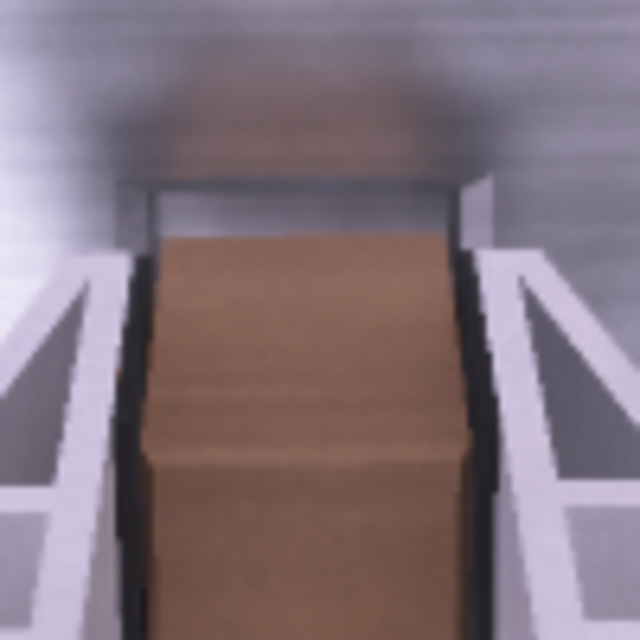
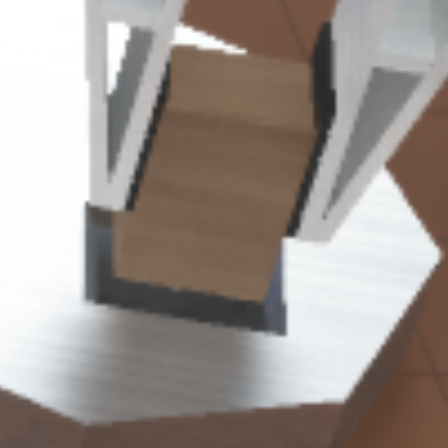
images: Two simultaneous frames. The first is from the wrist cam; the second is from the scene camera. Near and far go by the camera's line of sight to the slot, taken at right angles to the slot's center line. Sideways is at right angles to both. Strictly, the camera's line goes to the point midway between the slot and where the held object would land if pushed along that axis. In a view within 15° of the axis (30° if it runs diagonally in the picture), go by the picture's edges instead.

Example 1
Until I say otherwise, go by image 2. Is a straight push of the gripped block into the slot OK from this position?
Yes. It's lined up and straight, so guide it straight in.
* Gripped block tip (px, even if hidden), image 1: (305, 320)
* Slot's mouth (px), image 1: (304, 311)
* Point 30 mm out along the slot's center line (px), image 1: (308, 619)
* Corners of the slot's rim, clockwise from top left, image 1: (145, 205), (462, 202), (459, 412), (152, 416)
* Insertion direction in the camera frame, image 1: [-0.01, -0.37, 0.93]
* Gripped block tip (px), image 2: (186, 259)
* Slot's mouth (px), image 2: (183, 267)
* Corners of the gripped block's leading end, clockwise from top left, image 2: (117, 217), (255, 240), (256, 301), (117, 278)
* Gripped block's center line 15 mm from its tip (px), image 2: (220, 148)
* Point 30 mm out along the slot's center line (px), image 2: (253, 42)
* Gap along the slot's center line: 1.2 mm
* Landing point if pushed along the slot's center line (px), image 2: (184, 267)
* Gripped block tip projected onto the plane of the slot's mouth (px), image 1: (304, 311)
